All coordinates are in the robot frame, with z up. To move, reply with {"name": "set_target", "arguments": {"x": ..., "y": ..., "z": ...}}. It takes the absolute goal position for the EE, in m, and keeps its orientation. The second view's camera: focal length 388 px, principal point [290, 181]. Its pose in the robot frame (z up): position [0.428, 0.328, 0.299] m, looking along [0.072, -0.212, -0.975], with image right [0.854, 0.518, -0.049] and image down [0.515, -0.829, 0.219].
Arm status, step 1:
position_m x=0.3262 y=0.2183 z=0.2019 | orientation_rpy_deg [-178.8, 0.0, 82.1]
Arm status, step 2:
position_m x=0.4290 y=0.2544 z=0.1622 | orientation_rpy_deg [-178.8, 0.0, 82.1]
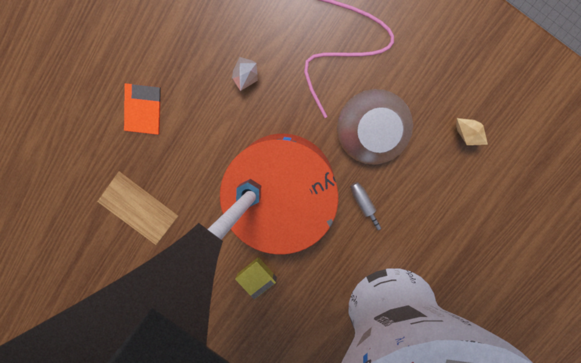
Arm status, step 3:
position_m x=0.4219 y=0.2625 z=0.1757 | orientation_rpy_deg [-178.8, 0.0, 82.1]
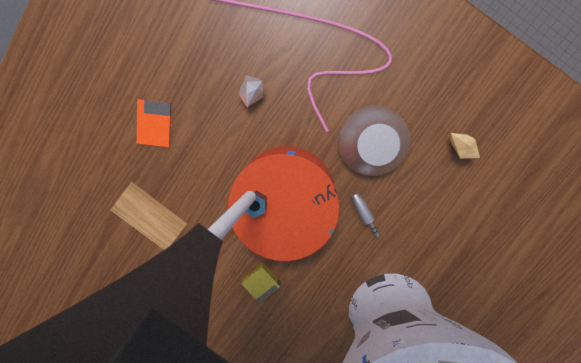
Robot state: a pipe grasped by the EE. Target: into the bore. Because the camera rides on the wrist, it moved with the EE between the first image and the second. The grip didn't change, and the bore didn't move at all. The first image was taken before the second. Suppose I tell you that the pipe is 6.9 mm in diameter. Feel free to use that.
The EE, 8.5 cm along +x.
{"name": "set_target", "arguments": {"x": 0.5069, "y": 0.2625, "z": 0.1757}}
